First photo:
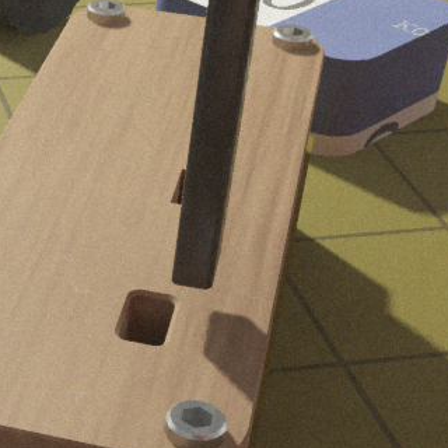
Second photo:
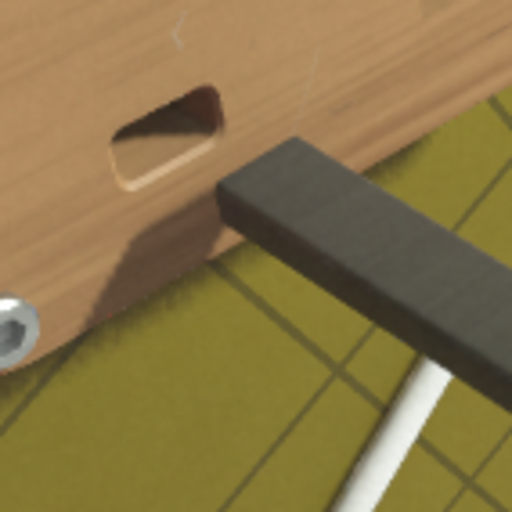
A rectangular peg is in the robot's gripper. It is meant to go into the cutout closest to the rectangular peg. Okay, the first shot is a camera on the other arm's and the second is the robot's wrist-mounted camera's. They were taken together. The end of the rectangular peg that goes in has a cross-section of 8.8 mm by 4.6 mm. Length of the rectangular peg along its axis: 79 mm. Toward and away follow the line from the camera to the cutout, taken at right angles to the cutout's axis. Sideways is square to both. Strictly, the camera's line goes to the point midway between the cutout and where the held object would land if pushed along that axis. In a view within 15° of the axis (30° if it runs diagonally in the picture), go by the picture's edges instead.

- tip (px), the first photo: [196, 268]
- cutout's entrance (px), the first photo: [147, 316]
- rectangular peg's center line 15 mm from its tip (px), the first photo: [213, 148]
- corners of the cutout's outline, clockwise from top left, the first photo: [133, 290], [177, 298], [163, 345], [116, 336]
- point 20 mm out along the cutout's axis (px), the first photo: [168, 161]
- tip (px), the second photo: [259, 179]
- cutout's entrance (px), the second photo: [168, 137]
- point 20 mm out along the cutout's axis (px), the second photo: [328, 249]
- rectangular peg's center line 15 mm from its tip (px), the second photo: [383, 257]
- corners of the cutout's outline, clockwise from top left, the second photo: [111, 138], [211, 85], [223, 137], [125, 190]
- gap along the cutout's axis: 4.7 mm
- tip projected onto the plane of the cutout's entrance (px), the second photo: [224, 154]
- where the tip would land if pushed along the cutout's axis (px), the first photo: [190, 302]
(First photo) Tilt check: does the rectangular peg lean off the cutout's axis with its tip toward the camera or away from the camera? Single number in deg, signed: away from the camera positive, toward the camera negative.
-2
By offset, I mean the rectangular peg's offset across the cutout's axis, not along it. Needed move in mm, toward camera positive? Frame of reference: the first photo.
4.1 mm
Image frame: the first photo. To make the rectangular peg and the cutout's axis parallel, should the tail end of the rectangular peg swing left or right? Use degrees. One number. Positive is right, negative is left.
1
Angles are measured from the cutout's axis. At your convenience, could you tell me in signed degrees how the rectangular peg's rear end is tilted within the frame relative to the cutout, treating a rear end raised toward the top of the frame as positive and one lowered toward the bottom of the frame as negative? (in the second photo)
+2°
